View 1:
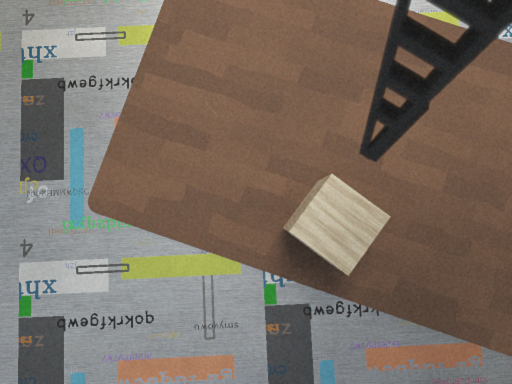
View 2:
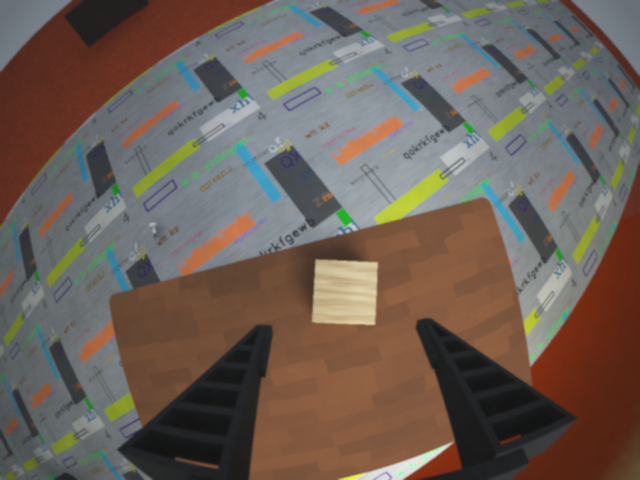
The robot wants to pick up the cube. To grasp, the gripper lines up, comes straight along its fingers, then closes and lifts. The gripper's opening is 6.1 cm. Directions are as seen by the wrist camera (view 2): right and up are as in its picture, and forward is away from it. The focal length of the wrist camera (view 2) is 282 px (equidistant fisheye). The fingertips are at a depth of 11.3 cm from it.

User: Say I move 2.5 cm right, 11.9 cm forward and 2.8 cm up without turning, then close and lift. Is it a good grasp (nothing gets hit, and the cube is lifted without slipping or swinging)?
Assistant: No.

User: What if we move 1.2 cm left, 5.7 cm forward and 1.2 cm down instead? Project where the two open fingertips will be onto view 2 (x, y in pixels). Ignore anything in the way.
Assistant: (269, 319) and (366, 317)

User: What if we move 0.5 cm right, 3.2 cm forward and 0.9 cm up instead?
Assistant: (292, 294) and (406, 290)

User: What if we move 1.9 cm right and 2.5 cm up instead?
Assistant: (318, 269) and (458, 263)

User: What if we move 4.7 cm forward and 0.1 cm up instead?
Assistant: (285, 301) and (390, 298)
